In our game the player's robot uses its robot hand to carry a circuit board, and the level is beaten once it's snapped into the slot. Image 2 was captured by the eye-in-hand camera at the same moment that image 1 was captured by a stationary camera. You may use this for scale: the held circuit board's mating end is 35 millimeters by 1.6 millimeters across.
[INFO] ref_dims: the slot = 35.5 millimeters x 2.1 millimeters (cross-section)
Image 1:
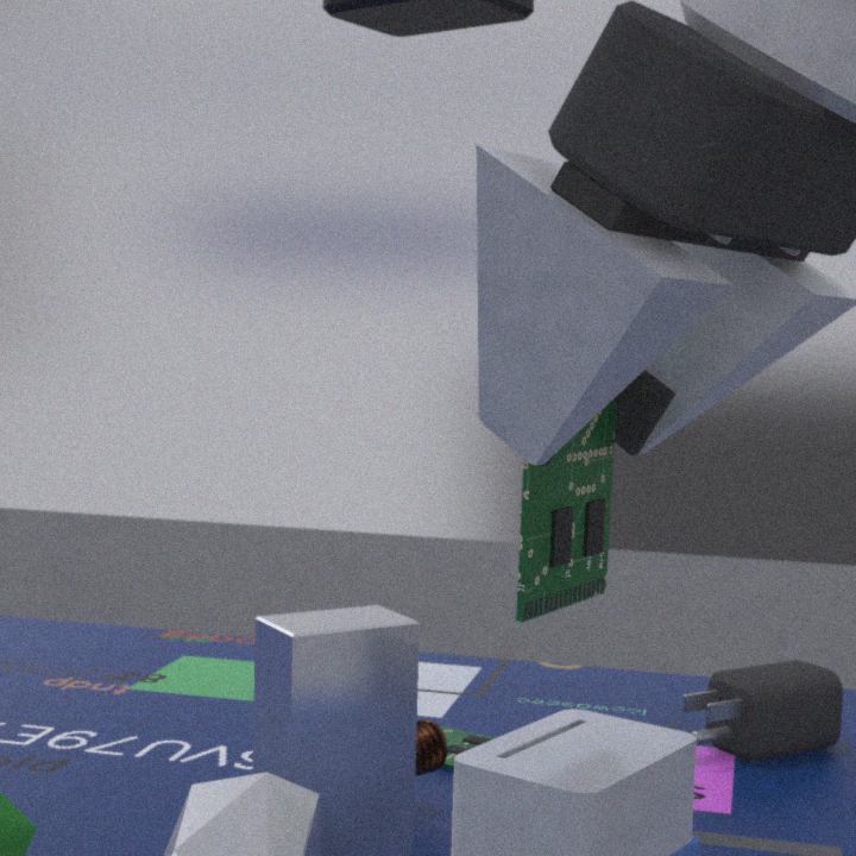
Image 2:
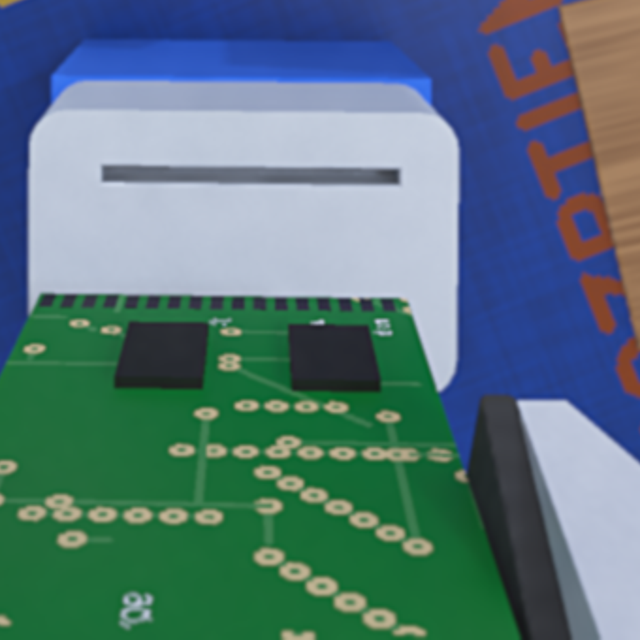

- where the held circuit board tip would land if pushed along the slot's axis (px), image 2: [223, 220]
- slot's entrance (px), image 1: [544, 737]
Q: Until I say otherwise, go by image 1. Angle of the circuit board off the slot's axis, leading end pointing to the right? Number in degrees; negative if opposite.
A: -1
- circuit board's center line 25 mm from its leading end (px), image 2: [214, 417]
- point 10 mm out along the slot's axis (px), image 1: [545, 692]
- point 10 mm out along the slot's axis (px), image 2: [252, 196]
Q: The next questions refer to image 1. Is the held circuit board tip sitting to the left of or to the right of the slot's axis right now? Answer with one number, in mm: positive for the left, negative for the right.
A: -3
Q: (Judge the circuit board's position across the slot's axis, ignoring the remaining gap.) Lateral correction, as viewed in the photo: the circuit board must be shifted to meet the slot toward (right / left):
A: Left
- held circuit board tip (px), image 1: [563, 606]
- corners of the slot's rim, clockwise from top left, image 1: [495, 756], [580, 718], [588, 720], [503, 758]
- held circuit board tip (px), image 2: [222, 302]
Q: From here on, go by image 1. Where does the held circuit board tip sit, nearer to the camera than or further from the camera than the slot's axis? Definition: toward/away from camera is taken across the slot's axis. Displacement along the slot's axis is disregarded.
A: nearer
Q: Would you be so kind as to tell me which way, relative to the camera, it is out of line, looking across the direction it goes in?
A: Toward the camera
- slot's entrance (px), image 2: [250, 176]
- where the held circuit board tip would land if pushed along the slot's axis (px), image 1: [557, 746]
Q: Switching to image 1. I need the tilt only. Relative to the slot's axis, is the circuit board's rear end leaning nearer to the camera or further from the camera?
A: nearer
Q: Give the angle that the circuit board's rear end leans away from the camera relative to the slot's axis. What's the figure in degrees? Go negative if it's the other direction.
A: -2
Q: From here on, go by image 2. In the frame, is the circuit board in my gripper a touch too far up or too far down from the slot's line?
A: down
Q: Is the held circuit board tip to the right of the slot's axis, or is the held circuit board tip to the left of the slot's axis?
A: left
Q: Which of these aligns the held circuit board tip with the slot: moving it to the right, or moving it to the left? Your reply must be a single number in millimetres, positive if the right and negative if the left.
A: 3
